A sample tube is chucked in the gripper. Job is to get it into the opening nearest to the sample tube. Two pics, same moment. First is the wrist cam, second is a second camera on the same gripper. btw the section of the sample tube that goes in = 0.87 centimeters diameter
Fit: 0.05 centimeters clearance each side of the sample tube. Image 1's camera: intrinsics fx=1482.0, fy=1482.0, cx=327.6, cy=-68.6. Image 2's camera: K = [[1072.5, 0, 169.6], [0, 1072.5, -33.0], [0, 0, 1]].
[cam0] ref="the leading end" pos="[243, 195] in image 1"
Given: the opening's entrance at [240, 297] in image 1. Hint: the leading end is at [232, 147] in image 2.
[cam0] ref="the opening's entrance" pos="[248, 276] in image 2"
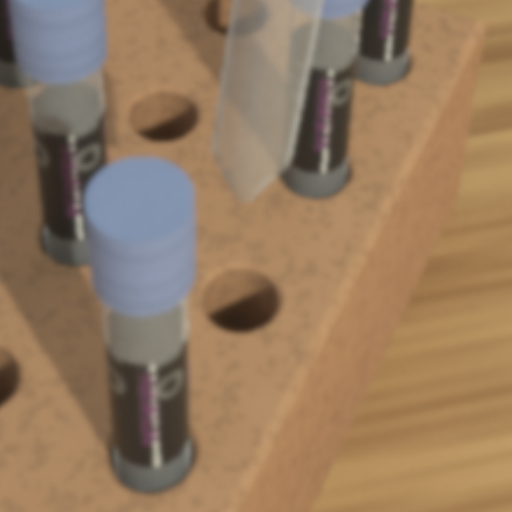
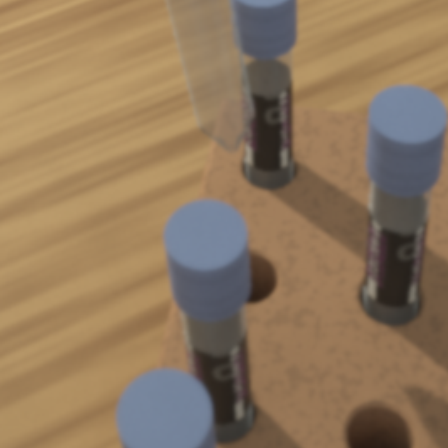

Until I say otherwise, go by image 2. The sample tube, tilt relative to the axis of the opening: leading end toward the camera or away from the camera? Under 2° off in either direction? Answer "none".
none

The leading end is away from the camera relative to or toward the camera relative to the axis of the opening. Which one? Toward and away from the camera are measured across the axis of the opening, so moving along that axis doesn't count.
Away

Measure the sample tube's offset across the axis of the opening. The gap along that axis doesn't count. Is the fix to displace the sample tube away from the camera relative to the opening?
No

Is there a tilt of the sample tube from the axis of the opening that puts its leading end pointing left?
No

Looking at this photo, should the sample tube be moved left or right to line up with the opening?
It should be moved right.

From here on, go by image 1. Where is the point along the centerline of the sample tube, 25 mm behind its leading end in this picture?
[271, 34]

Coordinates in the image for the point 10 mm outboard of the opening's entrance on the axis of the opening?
[241, 247]

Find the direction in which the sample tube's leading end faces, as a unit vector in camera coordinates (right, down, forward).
[-0.15, 0.76, 0.63]

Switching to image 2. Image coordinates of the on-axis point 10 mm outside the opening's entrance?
[246, 241]

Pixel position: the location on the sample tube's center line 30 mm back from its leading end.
[201, 10]

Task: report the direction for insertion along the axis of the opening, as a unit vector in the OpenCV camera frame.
[0.08, 0.75, 0.65]

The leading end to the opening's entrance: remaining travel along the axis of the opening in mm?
26.7 mm

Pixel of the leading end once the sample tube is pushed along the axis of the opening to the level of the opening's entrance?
[239, 248]

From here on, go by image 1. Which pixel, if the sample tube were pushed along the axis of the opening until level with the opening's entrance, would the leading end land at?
[240, 336]

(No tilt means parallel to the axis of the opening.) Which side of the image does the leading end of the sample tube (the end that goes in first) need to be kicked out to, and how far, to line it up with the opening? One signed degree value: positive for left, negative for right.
-6°

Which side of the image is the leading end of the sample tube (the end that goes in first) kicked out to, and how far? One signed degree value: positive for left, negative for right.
6°

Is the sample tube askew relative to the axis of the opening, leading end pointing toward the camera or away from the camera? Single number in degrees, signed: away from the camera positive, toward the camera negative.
0

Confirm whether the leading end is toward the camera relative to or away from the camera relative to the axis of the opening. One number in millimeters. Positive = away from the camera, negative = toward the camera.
-5.7

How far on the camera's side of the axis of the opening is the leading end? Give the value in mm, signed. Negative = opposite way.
5.7
